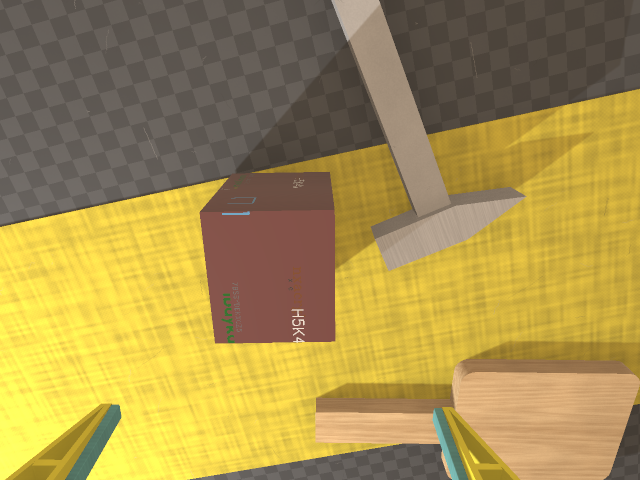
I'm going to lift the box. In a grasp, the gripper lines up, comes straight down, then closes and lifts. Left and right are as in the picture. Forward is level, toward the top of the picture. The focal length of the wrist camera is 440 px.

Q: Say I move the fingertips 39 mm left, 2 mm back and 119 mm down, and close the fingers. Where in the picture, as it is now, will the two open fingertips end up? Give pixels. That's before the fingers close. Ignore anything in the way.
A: [142, 249] and [301, 251]

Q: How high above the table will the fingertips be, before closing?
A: 34 mm

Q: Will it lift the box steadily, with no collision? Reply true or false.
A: false

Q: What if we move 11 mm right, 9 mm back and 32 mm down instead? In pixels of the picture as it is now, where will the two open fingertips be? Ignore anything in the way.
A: [198, 362] and [440, 364]

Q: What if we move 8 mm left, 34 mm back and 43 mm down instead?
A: [162, 400] and [376, 402]
